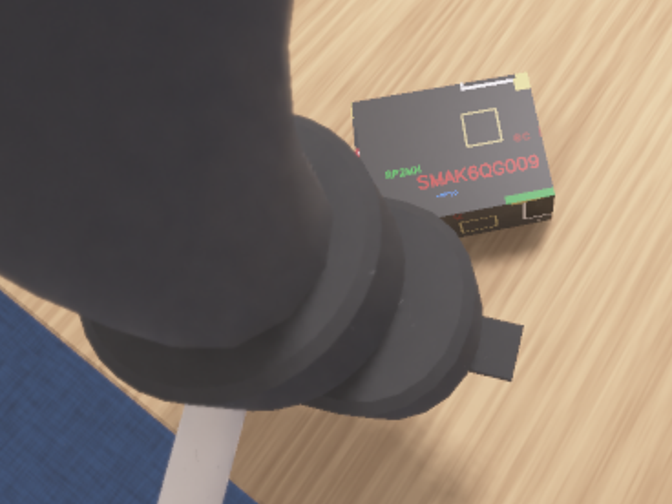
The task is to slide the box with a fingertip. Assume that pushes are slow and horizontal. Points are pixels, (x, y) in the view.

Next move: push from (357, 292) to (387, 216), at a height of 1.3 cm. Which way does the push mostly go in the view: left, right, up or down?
up

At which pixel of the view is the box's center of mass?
(453, 162)

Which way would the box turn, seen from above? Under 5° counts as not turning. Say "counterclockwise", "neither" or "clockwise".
clockwise
